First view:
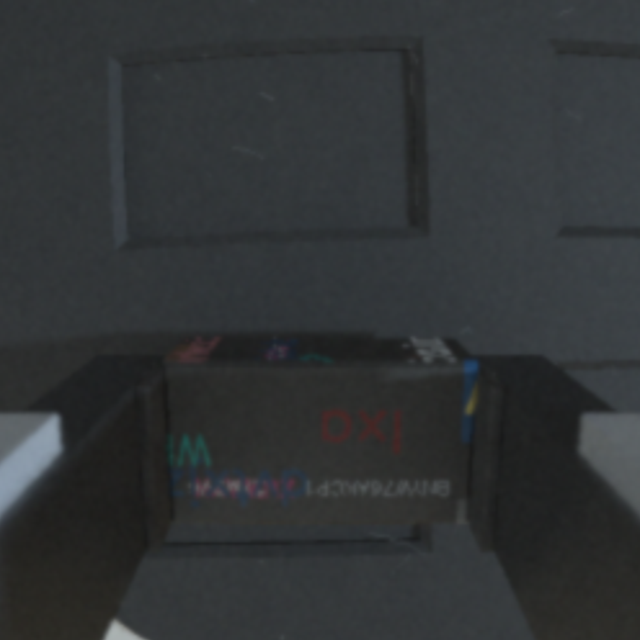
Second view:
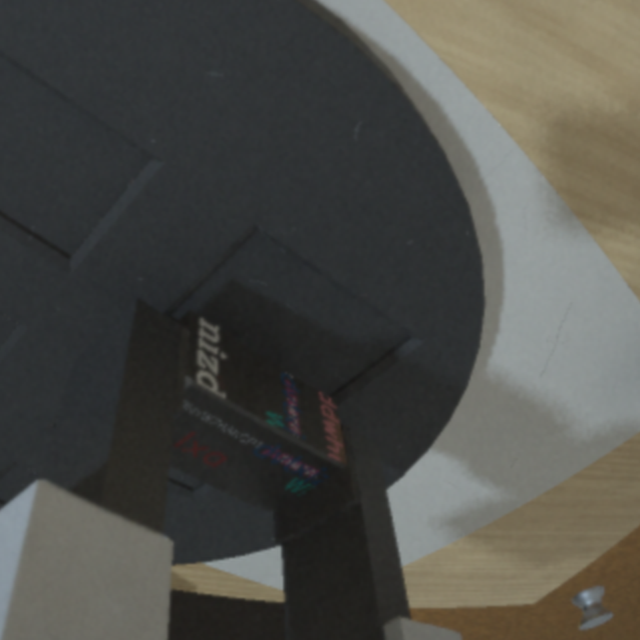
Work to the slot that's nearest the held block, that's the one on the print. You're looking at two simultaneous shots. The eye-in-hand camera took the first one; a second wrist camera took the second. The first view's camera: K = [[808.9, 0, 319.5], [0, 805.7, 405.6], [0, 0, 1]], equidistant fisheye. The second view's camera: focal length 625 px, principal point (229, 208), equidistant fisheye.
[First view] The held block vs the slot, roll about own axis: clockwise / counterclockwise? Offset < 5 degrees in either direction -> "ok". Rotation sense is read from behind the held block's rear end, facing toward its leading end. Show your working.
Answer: Across its leading end, its midline runs from (191, 409) to (448, 409)
Matched to the slot, that would run from (192, 414) to (448, 405)
So it's rolled about 2° clockwise
Answer: ok
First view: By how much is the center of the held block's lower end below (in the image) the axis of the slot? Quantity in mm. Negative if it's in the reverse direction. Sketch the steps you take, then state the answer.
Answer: Leading end at (319, 409), slot at (280, 466)
Gap along the axis ≈ 11.9 mm
Pushed straight in, it lands at (321, 395)
Its miss has a component of 71.6 px toward the top of the picture
Scale that way ≈ 5.33 px/mm
Offset = 71.6 / 5.33 = 13.4 mm
Answer: -13.4
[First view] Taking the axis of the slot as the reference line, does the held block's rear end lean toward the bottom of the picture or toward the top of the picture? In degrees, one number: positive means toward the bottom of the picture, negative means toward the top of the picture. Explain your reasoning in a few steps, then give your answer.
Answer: Leading end at (319, 409)
20 mm back along its center line: (319, 446)
If it were straight, that would be at (316, 441)
The difference has a component of 5.3 px toward the bottom of the picture
At about 6.83 px/mm, that's 5.3 / 6.83 = 0.8 mm
Its rear end leans asin(0.8 / 20) = 2° that way, so its leading end points toward the top of the picture
Answer: +2
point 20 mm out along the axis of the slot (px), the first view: (271, 502)
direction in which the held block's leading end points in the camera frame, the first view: [0.00, -0.25, 0.97]
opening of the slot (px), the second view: (293, 334)
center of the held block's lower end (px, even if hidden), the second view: (232, 386)
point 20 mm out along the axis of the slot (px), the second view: (299, 398)
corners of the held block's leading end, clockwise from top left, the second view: (127, 368), (190, 310), (332, 400), (265, 446)
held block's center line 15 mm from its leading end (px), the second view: (232, 437)
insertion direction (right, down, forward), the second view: [0.01, -0.54, 0.84]
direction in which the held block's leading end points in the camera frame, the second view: [0.00, -0.51, 0.86]
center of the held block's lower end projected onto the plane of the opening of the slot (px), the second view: (232, 349)
